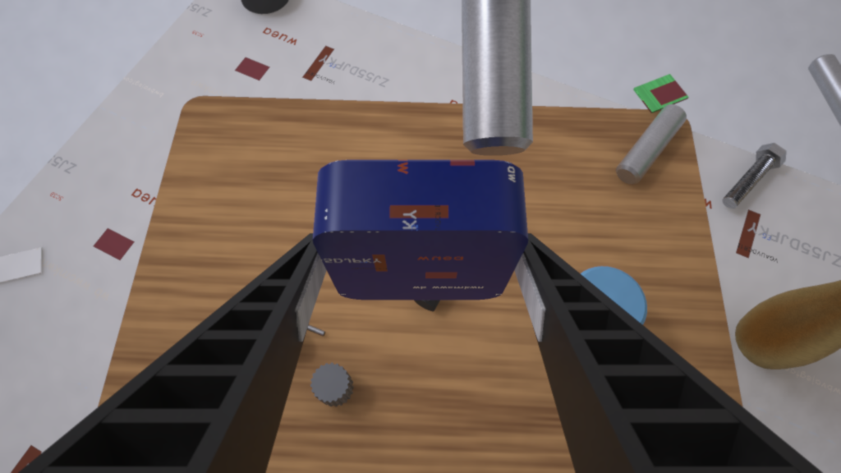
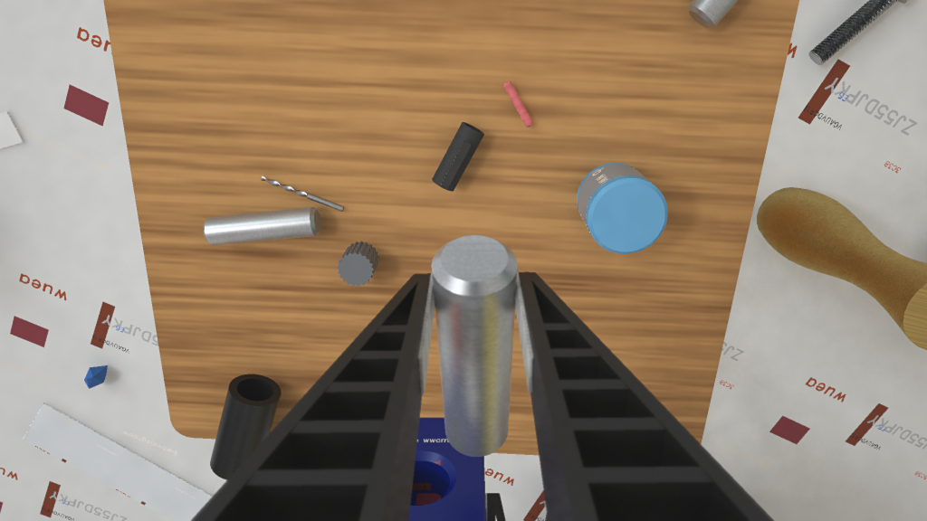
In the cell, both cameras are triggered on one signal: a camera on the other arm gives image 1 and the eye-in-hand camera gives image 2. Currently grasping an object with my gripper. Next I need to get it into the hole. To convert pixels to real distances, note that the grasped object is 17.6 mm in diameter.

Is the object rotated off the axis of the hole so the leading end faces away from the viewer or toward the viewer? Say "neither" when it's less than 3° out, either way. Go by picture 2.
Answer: Away
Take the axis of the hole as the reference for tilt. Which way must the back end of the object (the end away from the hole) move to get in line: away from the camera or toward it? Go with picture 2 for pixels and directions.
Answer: Away from the camera
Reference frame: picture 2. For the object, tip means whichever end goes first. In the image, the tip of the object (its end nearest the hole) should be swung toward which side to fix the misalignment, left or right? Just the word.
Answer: left
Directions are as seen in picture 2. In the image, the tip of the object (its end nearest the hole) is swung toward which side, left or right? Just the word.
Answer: right
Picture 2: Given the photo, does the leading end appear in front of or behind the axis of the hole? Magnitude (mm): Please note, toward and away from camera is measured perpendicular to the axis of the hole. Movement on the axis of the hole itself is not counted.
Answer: 0.0 mm
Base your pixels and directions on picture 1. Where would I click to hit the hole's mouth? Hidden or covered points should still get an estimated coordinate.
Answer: [432, 205]
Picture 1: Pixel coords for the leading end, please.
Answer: [497, 151]
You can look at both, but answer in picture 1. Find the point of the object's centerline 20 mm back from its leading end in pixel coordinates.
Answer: [496, 73]
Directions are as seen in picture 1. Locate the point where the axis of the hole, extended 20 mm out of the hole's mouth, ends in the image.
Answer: [431, 134]
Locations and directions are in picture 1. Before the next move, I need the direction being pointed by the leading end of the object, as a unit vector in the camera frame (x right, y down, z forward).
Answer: [0.01, 1.00, -0.02]
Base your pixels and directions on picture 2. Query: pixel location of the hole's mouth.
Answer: [418, 476]
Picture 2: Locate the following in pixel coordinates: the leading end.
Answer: [476, 431]
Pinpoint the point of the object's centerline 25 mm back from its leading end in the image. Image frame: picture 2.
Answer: [476, 379]
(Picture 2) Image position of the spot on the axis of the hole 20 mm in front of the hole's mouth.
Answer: [416, 420]
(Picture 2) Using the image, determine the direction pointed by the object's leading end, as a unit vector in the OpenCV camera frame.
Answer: [0.02, 0.72, 0.69]
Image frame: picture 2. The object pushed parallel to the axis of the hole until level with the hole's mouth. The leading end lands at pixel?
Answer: [476, 474]
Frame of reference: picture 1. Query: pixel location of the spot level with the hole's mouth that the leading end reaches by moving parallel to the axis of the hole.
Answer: [501, 206]
